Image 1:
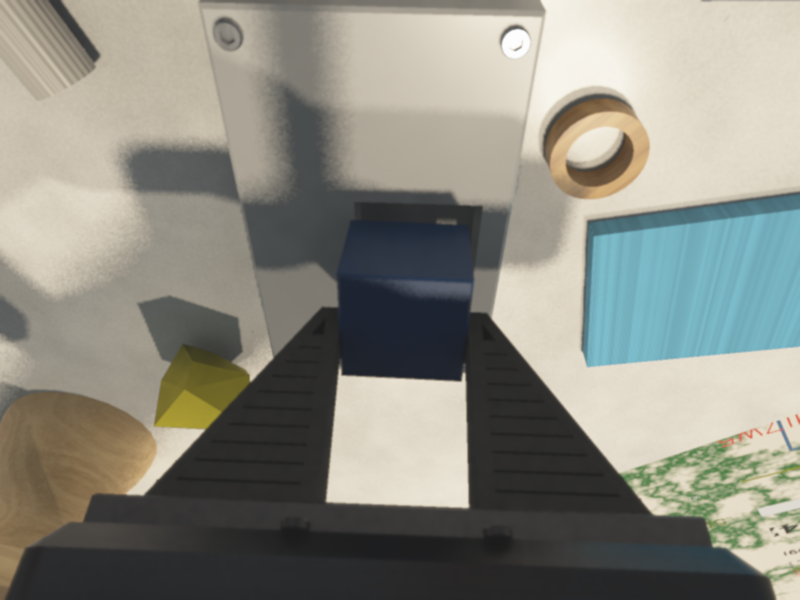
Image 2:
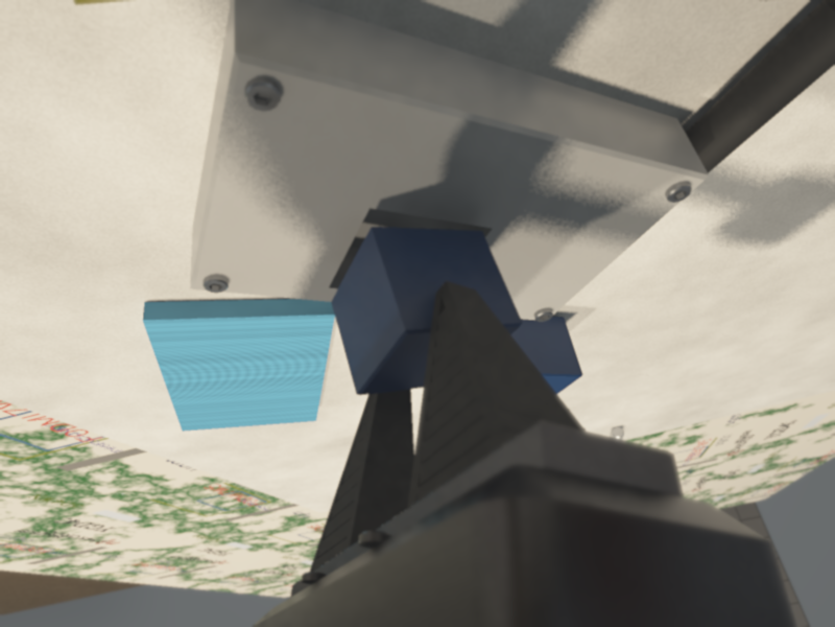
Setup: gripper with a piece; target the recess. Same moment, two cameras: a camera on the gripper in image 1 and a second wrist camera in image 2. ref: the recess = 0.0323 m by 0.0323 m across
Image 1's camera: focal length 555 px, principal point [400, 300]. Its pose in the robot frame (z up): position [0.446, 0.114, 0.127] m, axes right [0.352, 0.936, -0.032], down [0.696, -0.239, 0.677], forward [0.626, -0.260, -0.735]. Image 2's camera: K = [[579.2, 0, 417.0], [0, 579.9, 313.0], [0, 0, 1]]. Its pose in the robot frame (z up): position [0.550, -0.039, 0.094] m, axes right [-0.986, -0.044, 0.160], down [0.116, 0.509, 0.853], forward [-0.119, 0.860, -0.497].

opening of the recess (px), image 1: [416, 254]
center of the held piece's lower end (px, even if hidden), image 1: [407, 271]
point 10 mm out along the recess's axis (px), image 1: [415, 278]
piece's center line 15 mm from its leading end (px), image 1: [405, 302]
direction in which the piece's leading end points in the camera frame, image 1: [0.05, -0.56, 0.82]
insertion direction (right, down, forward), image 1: [0.03, -0.68, 0.74]
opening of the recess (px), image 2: [407, 259]
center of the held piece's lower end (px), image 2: [404, 265]
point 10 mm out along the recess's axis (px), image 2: [413, 291]
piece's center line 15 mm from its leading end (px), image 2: [422, 316]
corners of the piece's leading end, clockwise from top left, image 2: [371, 226], [478, 230], [429, 295], [333, 298]
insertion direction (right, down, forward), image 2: [-0.16, -0.85, 0.50]
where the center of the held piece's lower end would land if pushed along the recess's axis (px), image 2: [401, 252]
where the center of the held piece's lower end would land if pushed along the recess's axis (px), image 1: [407, 261]
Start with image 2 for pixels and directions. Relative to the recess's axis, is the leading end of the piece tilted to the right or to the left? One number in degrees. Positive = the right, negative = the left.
-8
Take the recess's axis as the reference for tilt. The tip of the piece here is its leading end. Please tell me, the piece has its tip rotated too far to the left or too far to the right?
Too far to the left.
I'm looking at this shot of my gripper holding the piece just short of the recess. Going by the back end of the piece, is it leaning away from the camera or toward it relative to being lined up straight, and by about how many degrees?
Away from the camera, 3°
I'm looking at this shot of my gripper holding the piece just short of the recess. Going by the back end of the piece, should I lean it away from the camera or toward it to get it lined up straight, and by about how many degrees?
Toward the camera, 3°
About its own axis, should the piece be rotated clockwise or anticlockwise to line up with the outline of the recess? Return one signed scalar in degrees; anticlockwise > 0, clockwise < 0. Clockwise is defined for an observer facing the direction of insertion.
0
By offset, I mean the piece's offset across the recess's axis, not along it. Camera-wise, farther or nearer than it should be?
Nearer
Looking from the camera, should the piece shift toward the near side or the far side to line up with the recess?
Far side
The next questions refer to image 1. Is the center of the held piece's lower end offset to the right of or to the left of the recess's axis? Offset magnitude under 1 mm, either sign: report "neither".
left
